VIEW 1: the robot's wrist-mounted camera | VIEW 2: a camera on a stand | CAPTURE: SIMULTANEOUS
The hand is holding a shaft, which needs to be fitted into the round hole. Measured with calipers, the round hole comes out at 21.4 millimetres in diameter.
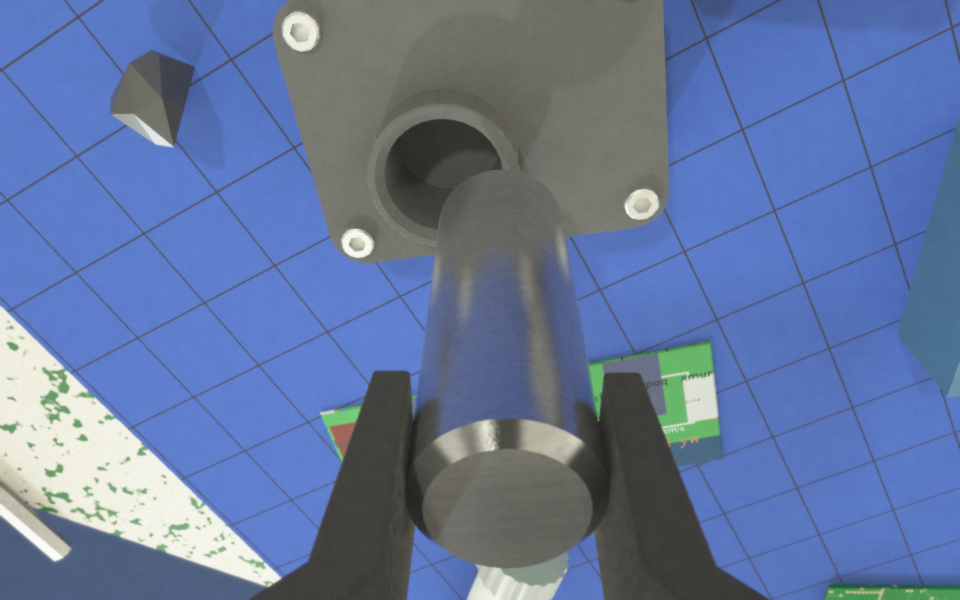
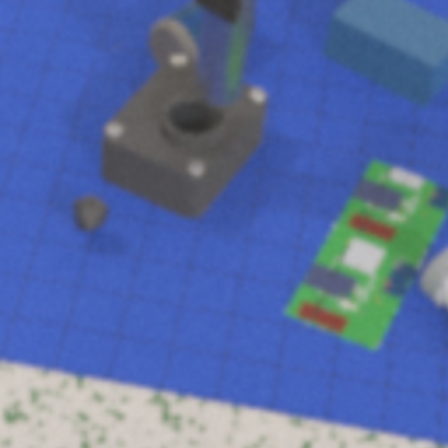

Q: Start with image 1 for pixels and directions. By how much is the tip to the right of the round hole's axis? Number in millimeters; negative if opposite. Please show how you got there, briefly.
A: Tip at (500, 222), round hole at (443, 180)
Gap along the axis ≈ 8.8 mm
Pushed straight in, it lands at (500, 201)
Its miss has a component of 58.2 px to the right
Scale that way ≈ 5.57 px/mm
Offset = 58.2 / 5.57 = 10.4 mm
Answer: 10.4
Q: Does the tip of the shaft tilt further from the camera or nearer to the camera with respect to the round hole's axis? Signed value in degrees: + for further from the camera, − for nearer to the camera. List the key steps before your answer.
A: If it were straight, the shaft would be seen about 26° from end-on
It's seen about 26° from end-on
Its rear end leans 26 - 26 = 0°
Answer: 0
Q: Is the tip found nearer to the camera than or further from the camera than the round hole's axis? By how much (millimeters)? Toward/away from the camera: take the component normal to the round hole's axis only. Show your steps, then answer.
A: Image 1: tip at (500, 222), round hole at (443, 180)
Image 2: tip at (217, 92), round hole at (193, 114)
Let g be the gap along the axis, d the offset away from image 1's camera, and s the offset to the right in image 1
s ≈ 10.5 mm
In image 1 it looks 5.7 mm out along the axis: 0.39 g + 0.92 d - 0.09 s = 5.7
In image 2 it looks 10.7 mm out along the axis: 0.74 g - 0.41 d + 0.53 s = 10.7
Solving: g = 8.9 mm, d = 3.5 mm
Answer: 3.5 mm further
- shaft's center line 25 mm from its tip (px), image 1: (502, 300)
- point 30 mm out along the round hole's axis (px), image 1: (432, 260)
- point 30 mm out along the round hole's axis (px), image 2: (199, 61)
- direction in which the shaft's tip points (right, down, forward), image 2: [-0.07, 0.64, 0.76]
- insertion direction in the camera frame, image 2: [-0.06, 0.65, 0.76]
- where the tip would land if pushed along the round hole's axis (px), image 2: (215, 107)
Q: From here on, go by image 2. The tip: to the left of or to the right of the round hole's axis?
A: right
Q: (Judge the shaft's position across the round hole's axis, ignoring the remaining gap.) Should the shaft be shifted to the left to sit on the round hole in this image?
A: Yes
